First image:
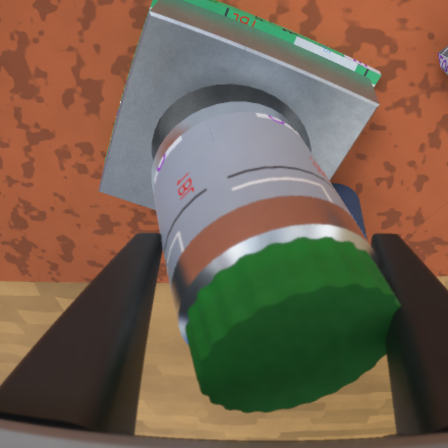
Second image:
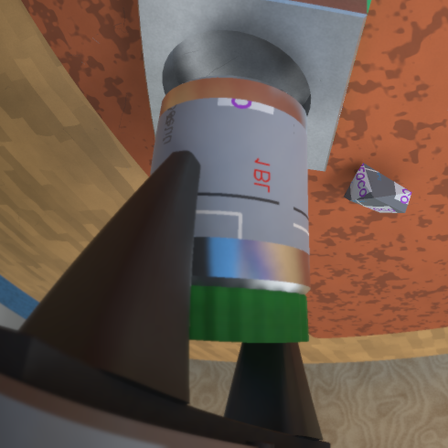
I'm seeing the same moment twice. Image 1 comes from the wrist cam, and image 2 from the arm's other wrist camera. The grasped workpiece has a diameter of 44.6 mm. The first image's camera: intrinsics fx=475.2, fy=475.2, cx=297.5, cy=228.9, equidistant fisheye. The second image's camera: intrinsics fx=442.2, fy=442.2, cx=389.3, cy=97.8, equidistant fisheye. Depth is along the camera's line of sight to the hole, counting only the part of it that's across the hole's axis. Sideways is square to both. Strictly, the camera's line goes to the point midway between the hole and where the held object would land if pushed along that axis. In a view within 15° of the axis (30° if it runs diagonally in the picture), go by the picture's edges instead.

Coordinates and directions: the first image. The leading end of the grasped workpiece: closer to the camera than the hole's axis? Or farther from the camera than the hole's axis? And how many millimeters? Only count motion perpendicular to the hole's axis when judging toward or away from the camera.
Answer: closer, 1.7 mm
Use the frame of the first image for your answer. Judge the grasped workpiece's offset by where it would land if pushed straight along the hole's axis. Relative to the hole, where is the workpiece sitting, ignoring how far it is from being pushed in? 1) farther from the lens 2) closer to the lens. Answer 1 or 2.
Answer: 2
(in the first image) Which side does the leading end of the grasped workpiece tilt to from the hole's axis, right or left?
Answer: left
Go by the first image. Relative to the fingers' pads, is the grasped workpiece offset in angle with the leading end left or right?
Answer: left
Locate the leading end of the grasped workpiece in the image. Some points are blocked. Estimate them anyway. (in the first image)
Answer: (228, 168)
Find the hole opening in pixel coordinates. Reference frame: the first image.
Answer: (230, 157)
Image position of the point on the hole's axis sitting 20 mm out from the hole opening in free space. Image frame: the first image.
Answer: (224, 198)
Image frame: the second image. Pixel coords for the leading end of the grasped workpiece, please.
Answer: (234, 112)
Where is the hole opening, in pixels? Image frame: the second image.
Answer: (234, 94)
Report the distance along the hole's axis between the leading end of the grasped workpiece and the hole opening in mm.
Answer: 8.2 mm
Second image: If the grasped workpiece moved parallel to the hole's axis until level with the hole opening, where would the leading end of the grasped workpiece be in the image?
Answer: (239, 94)
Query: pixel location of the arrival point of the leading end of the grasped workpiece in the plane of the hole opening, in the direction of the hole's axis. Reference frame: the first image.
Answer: (230, 152)
